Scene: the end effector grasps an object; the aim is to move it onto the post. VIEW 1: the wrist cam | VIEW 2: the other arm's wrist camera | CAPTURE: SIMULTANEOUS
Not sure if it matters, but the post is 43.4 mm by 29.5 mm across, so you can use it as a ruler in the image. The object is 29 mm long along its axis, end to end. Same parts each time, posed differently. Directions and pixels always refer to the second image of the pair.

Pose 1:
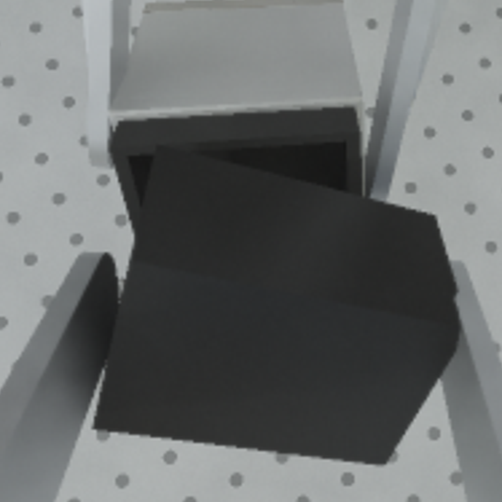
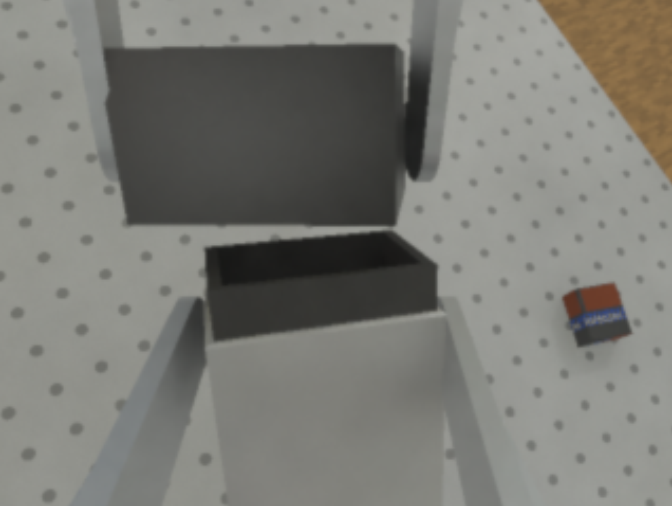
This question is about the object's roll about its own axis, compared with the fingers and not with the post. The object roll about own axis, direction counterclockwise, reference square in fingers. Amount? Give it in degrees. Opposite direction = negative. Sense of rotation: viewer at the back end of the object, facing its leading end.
-16

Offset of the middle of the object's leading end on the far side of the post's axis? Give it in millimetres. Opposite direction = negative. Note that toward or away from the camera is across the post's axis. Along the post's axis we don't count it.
3.7

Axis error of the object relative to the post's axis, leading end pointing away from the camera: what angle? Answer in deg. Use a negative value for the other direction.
0

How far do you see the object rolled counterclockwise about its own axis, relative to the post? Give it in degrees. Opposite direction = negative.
-22
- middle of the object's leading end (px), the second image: [283, 205]
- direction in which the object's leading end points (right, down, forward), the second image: [0.01, 0.93, 0.36]

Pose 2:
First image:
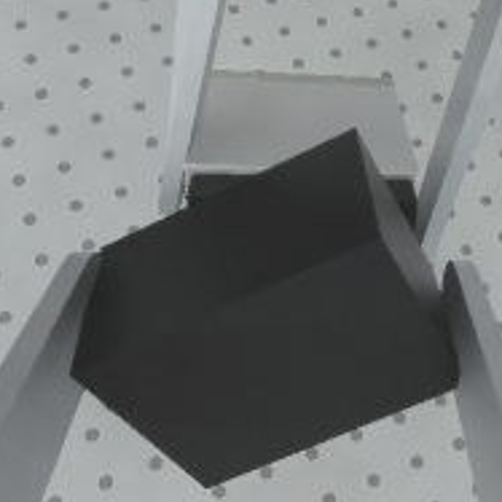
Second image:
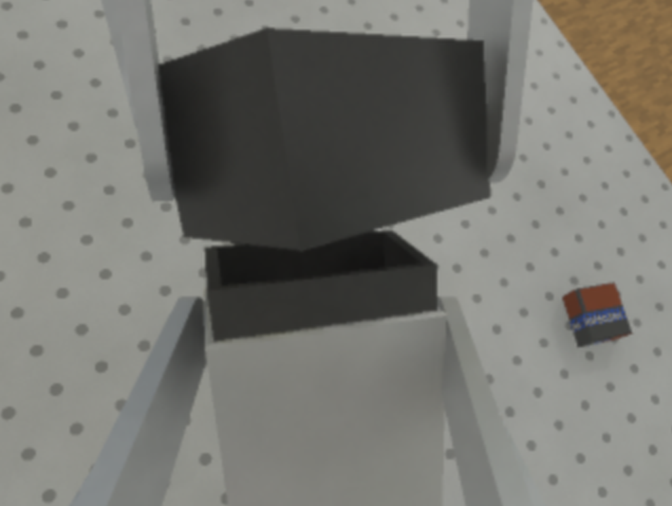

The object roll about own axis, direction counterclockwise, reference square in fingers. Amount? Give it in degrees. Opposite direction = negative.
29

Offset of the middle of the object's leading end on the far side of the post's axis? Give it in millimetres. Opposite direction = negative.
-6.5

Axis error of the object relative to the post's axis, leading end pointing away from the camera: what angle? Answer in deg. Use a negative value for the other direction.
-5

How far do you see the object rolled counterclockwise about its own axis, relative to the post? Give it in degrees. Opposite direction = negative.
29
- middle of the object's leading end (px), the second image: [344, 217]
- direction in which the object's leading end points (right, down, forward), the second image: [0.10, 0.95, 0.29]

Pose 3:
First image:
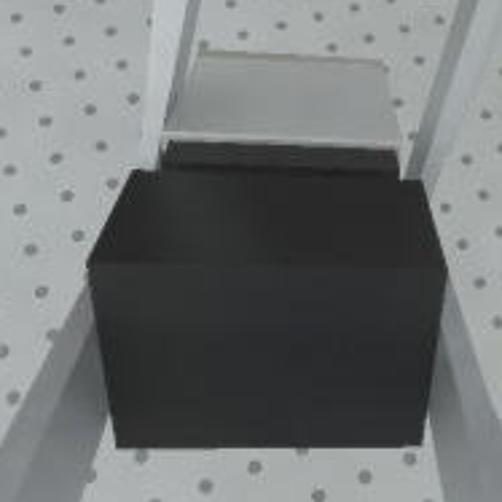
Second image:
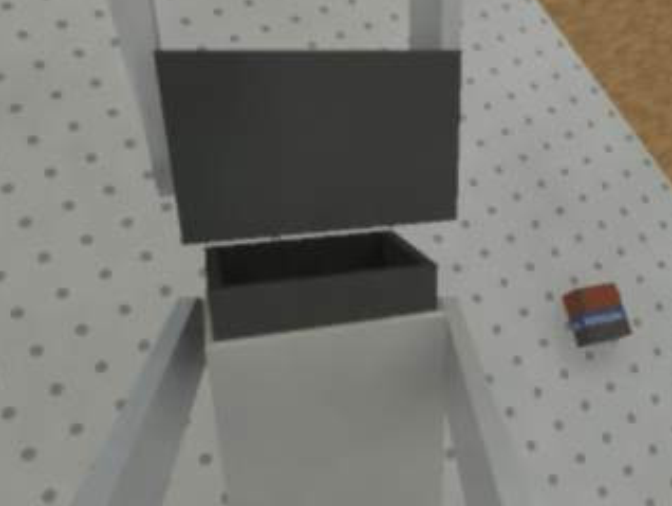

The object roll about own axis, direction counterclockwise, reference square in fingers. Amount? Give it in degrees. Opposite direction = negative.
0

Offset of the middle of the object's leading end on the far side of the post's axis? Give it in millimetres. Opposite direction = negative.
0.0

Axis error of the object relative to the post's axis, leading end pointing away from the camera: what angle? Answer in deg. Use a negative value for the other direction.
0

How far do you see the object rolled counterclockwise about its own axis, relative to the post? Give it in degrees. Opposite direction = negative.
0
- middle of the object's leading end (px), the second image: [311, 211]
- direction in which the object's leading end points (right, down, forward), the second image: [0.01, 0.93, 0.36]

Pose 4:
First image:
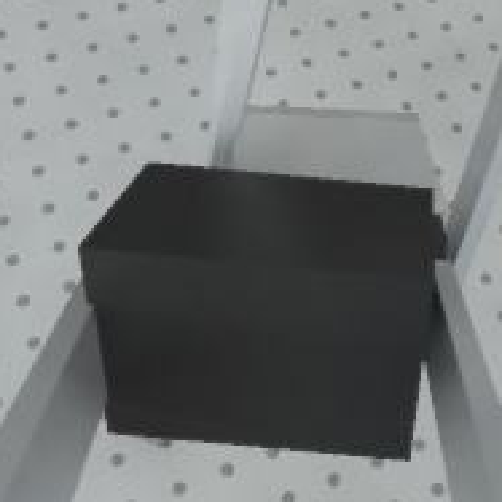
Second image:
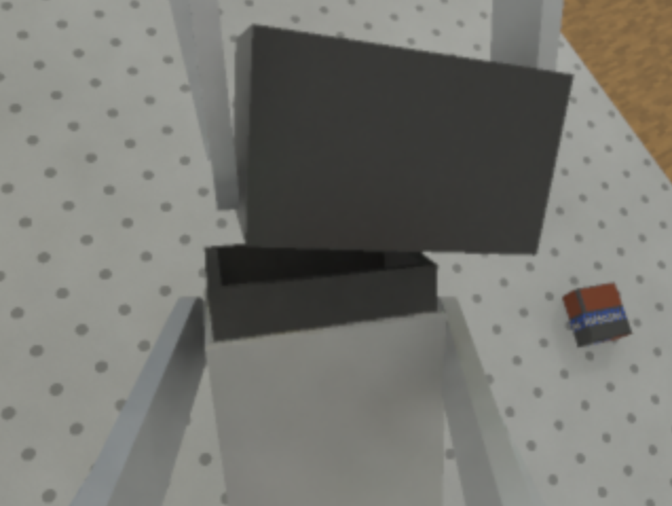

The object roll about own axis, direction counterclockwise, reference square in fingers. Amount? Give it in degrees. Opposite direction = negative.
0

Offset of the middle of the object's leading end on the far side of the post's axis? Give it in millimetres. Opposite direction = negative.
-11.7

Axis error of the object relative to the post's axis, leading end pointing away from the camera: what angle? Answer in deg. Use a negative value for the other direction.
-1

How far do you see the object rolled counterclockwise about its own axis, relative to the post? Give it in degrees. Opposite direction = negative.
0
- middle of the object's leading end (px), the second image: [373, 226]
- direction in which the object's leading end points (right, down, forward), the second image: [-0.12, 0.94, 0.33]

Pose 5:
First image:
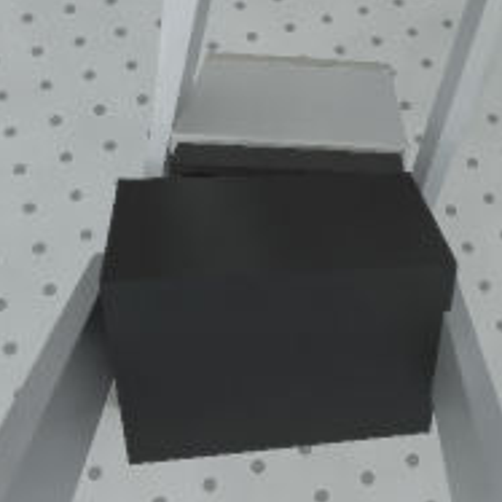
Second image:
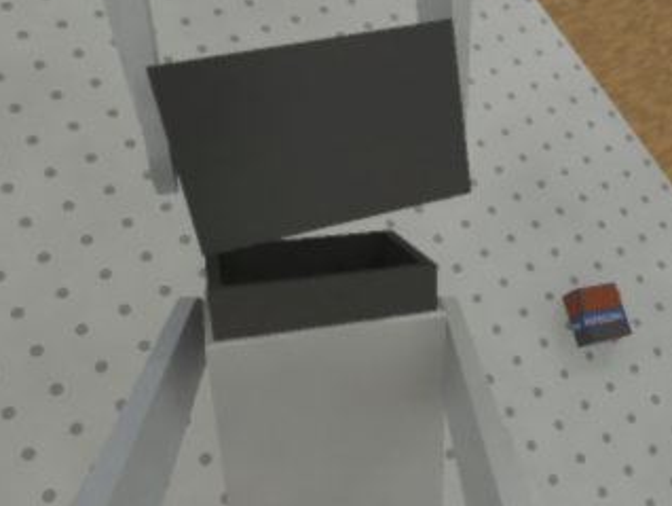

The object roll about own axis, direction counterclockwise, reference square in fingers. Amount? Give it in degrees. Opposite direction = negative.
0

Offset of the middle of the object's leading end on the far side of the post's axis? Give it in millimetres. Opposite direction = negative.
-0.7

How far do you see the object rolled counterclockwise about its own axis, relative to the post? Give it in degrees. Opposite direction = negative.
0
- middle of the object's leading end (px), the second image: [324, 207]
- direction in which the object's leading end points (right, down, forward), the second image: [0.16, 0.91, 0.37]
